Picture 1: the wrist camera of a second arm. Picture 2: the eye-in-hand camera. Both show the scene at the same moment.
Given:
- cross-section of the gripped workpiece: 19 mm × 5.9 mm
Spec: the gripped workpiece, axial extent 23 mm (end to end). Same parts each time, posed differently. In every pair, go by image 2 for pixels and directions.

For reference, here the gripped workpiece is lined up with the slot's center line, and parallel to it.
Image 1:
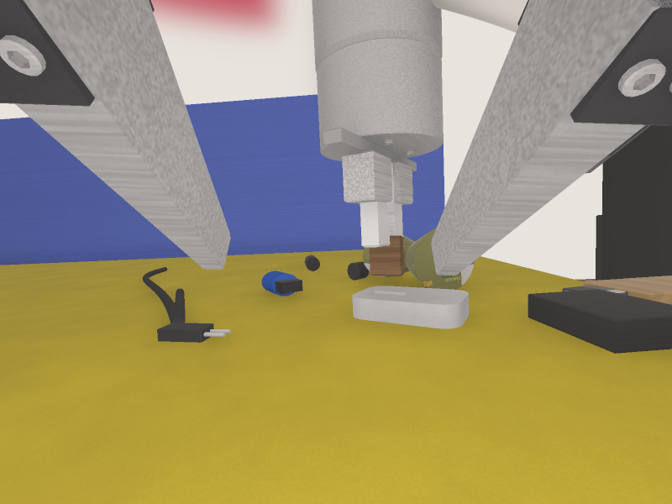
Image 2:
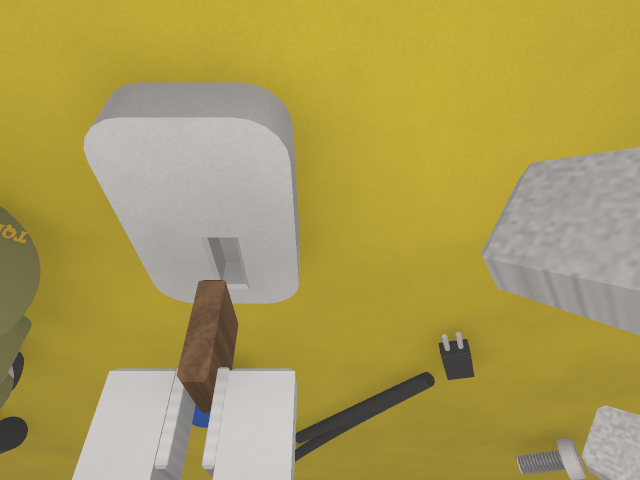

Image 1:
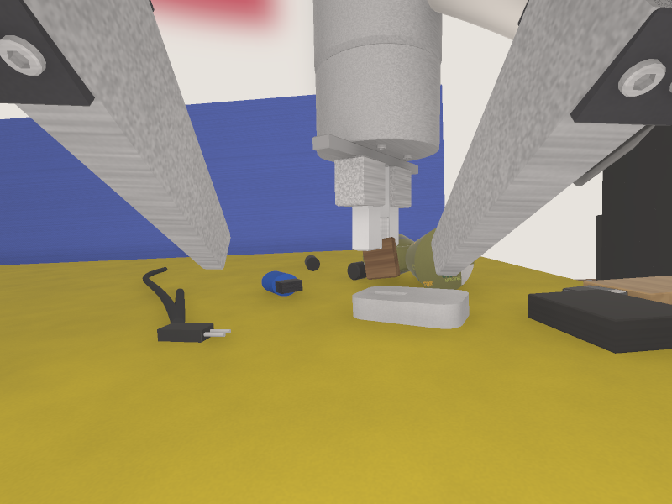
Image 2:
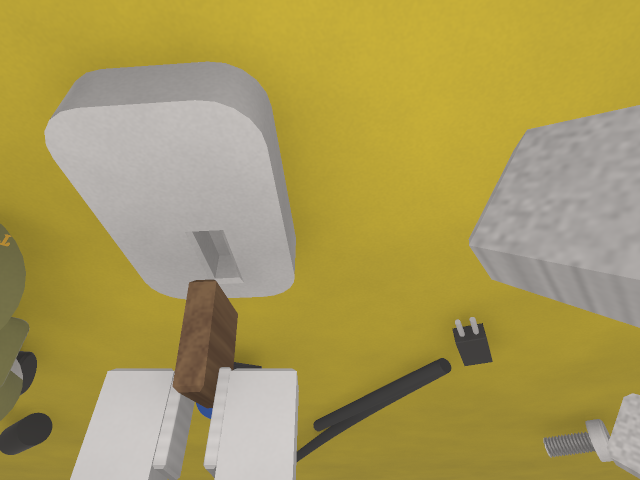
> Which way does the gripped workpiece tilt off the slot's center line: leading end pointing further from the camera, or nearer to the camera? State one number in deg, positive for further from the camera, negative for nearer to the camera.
-6.5
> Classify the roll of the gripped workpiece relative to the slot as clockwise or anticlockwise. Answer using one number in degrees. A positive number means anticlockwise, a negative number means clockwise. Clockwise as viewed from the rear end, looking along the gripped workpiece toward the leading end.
0.2
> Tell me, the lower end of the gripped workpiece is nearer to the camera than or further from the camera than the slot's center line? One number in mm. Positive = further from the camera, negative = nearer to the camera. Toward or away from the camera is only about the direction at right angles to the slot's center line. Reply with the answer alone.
2
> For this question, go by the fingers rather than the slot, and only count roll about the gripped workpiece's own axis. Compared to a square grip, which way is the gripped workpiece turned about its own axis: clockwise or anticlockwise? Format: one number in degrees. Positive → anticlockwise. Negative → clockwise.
4.1
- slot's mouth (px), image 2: x=216, y=259
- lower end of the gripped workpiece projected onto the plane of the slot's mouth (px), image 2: x=221, y=264

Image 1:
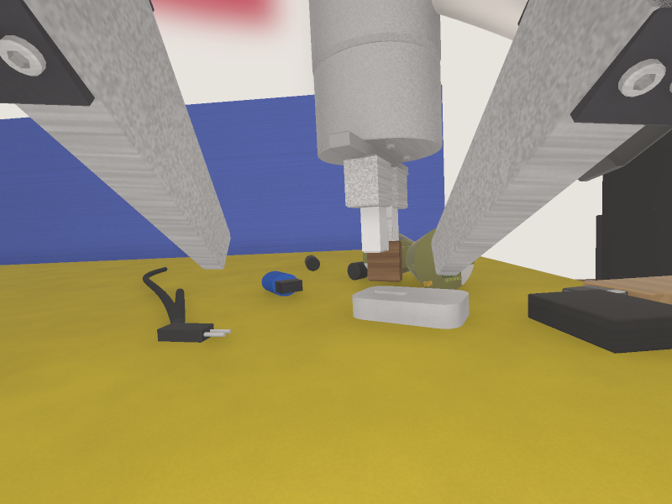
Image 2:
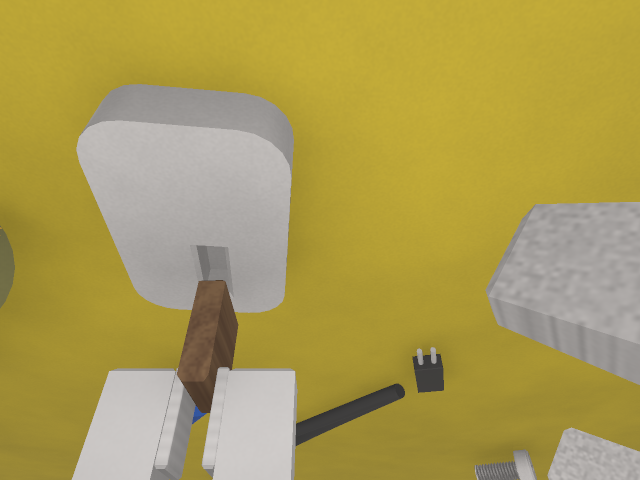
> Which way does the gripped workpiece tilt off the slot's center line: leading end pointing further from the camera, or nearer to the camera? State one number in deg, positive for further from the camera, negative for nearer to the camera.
0.7
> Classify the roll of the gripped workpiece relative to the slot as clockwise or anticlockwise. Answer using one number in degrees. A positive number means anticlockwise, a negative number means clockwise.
5.5
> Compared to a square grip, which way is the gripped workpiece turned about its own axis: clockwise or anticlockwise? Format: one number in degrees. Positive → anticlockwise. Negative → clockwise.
0.0
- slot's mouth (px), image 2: x=213, y=273
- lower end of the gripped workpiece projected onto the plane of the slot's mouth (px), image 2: x=225, y=274

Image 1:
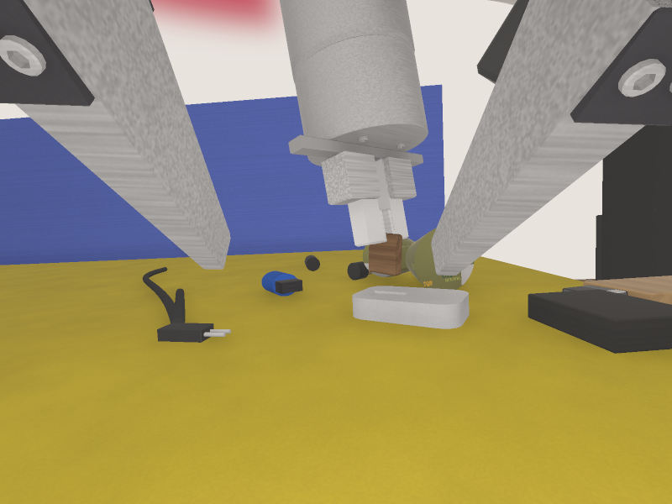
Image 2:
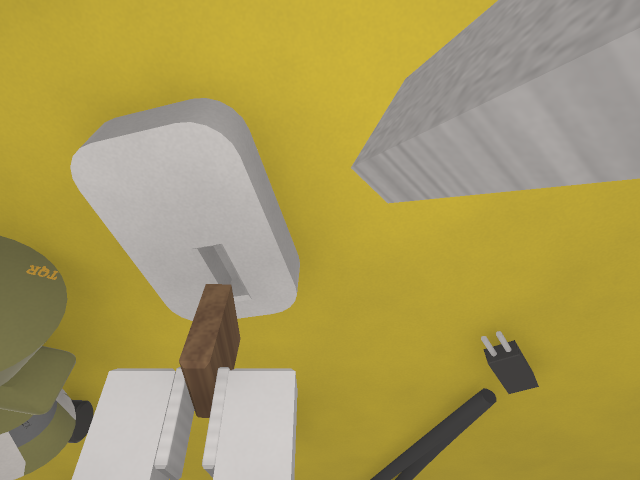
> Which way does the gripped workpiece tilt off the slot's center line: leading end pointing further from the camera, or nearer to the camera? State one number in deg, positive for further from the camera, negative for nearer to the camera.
4.6
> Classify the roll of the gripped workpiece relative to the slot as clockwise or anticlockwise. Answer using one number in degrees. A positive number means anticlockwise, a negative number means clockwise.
-14.3
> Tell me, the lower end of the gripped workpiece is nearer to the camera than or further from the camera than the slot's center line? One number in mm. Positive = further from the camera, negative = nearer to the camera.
-2
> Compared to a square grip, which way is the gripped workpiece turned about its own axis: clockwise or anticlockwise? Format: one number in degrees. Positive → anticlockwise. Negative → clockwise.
-0.3
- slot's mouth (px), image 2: x=222, y=275
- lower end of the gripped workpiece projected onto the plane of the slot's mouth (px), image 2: x=234, y=274
